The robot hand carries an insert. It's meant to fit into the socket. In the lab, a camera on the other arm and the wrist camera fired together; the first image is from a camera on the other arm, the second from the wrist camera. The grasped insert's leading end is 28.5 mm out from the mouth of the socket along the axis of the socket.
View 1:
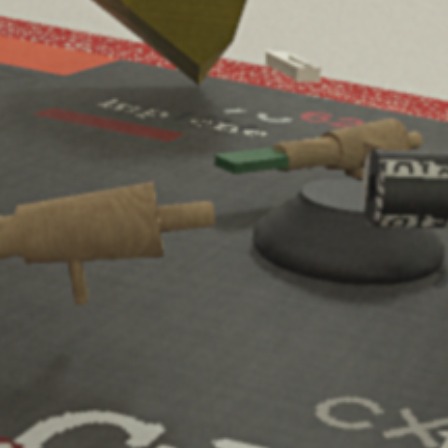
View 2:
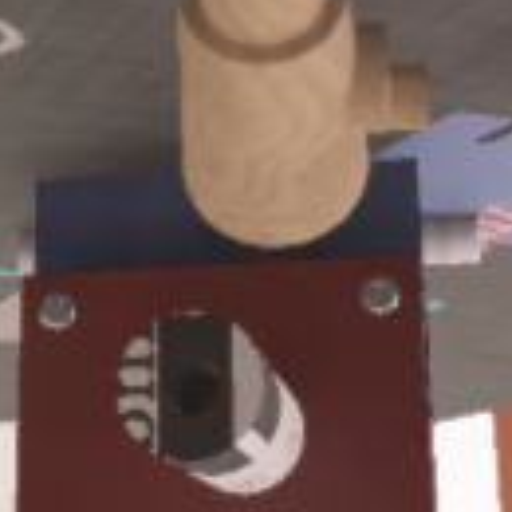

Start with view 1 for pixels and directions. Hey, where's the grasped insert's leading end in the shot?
[213, 213]
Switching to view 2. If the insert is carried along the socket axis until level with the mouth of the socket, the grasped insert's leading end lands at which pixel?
[308, 280]
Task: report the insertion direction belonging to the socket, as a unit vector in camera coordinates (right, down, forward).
[0.11, 0.35, 0.93]
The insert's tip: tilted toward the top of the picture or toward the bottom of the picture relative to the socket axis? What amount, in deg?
down, 10°
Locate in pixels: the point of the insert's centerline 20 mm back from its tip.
[271, 106]
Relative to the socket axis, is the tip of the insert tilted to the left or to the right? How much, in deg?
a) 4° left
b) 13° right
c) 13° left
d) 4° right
a
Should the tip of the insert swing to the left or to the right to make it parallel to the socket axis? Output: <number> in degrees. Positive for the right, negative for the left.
4
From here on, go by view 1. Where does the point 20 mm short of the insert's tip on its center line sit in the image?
[110, 225]
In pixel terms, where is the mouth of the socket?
[372, 188]
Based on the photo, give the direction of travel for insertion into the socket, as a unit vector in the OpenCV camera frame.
[0.92, -0.01, 0.39]
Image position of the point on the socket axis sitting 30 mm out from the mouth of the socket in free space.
[218, 183]
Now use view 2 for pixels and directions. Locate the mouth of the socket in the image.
[189, 385]
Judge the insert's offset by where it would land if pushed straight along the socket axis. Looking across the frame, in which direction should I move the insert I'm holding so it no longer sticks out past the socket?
To the left.
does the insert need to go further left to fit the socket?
yes
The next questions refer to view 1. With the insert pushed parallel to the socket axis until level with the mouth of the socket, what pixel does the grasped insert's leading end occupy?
[352, 216]
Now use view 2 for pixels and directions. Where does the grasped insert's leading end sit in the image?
[279, 214]
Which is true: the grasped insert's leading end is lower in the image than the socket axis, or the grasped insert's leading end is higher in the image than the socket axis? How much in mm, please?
higher, 10.6 mm
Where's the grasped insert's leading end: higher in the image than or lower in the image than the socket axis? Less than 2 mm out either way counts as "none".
higher
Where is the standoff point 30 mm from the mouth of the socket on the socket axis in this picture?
[132, 336]
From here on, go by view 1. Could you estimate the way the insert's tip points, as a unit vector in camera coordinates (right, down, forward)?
[0.96, -0.14, 0.25]
